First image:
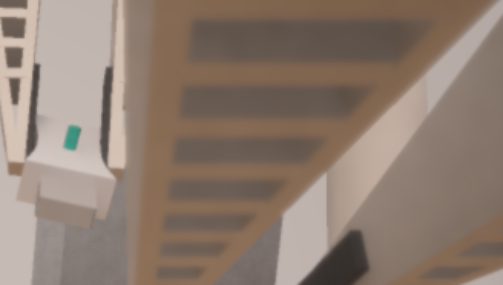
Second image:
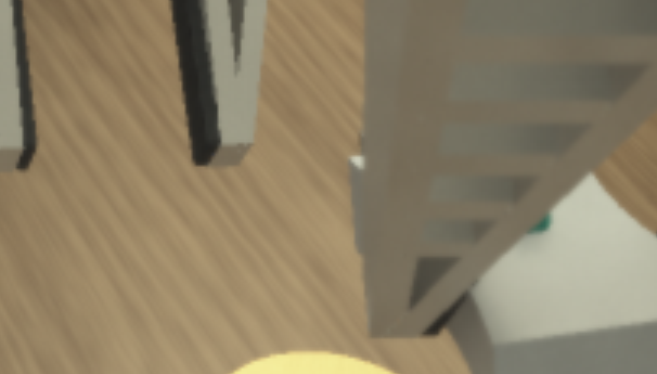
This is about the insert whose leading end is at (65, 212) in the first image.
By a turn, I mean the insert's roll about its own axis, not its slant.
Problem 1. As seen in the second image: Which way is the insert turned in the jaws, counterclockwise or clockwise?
counterclockwise
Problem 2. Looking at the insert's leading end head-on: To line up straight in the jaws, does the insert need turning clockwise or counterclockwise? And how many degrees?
counterclockwise, 9 degrees
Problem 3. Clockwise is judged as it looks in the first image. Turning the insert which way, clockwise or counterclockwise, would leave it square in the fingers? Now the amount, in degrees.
counterclockwise, 9 degrees
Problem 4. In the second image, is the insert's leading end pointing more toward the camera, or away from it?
away
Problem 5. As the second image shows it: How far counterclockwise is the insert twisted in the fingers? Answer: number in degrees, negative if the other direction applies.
9
